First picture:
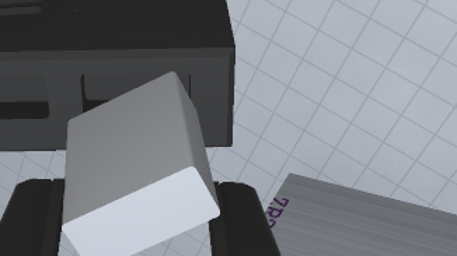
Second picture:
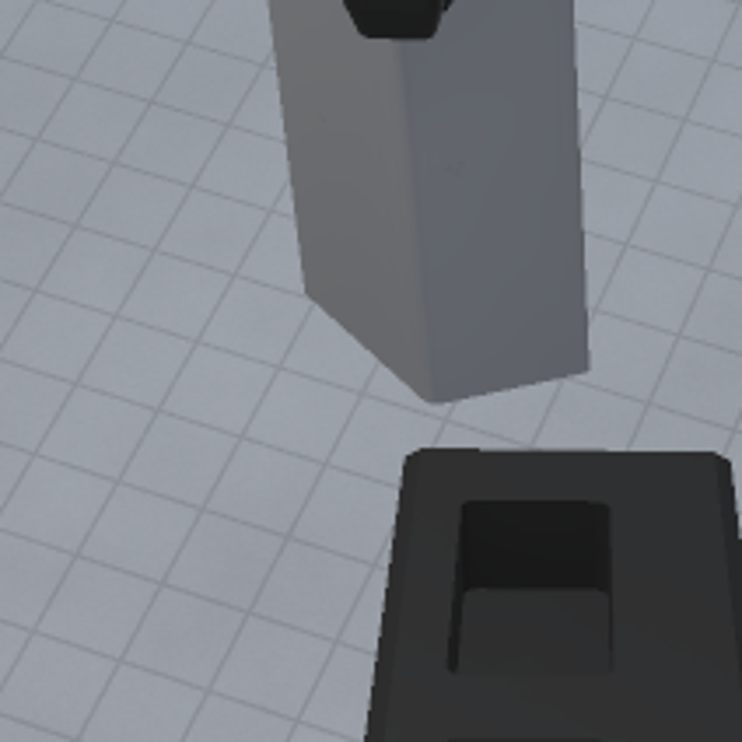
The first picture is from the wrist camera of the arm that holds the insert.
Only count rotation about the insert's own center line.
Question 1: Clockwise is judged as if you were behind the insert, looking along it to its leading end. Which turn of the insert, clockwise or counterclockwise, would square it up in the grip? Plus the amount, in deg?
clockwise, 28°

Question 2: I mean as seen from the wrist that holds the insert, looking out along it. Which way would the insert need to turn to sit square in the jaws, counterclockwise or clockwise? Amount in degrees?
clockwise, 28°

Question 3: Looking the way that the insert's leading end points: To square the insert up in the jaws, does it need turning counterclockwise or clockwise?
clockwise
